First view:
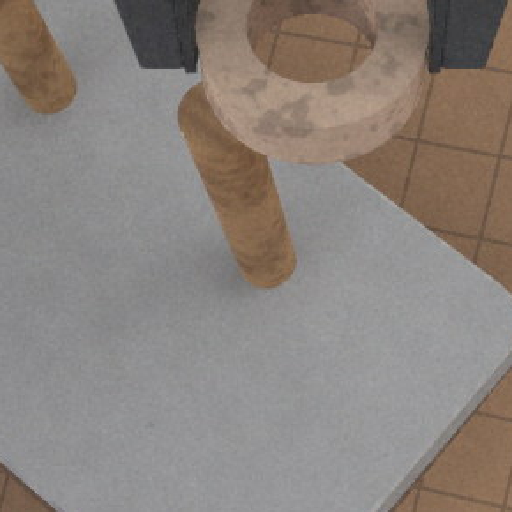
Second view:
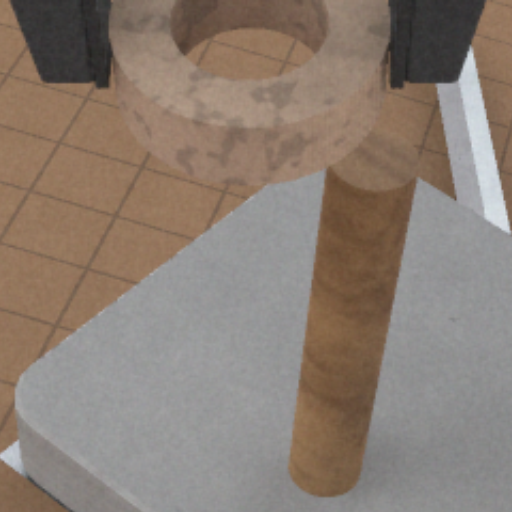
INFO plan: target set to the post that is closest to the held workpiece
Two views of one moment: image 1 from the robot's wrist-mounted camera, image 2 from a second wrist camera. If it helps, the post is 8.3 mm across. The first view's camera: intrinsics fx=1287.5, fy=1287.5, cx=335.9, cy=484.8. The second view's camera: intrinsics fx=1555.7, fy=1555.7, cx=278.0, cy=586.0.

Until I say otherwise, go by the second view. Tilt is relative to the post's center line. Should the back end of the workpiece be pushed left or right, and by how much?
Right, 4°

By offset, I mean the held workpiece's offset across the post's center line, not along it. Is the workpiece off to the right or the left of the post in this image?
The left

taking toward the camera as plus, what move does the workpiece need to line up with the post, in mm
-1.7 mm

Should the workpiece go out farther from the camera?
Yes

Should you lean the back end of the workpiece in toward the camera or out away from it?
away
